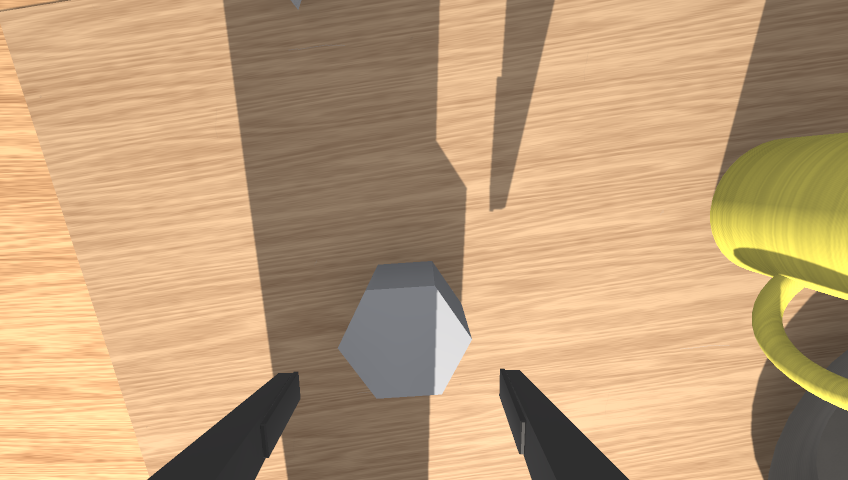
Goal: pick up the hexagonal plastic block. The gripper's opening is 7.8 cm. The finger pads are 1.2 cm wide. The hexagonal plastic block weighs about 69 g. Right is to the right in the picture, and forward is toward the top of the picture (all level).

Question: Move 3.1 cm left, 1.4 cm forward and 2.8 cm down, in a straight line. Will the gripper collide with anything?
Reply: Yes

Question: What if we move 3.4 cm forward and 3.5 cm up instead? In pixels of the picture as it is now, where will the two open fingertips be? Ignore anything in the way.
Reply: (252, 345) and (529, 342)

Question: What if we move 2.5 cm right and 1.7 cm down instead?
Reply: (369, 362) and (547, 359)

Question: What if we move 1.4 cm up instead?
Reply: (287, 406) and (507, 403)
